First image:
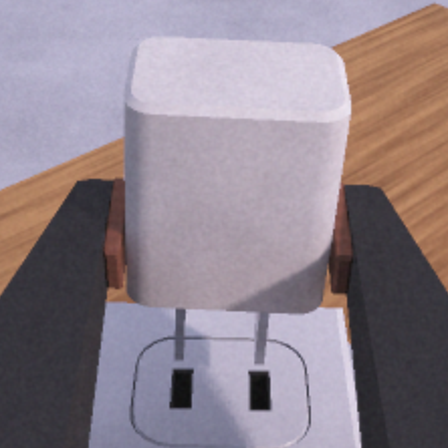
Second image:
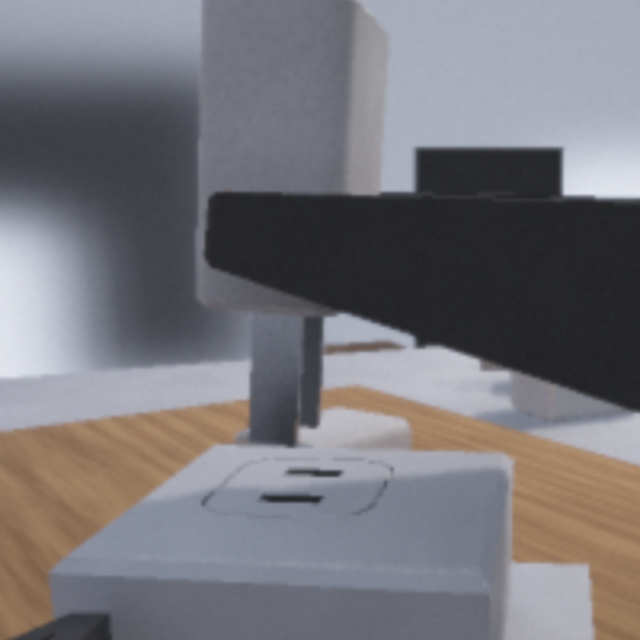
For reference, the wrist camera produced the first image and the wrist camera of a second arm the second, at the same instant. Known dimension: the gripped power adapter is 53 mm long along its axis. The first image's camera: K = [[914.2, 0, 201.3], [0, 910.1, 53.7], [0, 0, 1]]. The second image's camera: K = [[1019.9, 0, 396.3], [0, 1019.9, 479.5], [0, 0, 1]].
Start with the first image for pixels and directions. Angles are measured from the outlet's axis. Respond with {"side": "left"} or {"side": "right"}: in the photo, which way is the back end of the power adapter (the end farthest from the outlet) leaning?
{"side": "right"}
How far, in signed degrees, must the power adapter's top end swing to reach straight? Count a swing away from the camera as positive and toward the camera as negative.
+4°
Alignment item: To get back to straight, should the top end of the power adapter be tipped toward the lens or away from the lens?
The top end should be tipped 4° away from the lens.
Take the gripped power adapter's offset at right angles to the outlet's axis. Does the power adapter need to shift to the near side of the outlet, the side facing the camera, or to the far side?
near
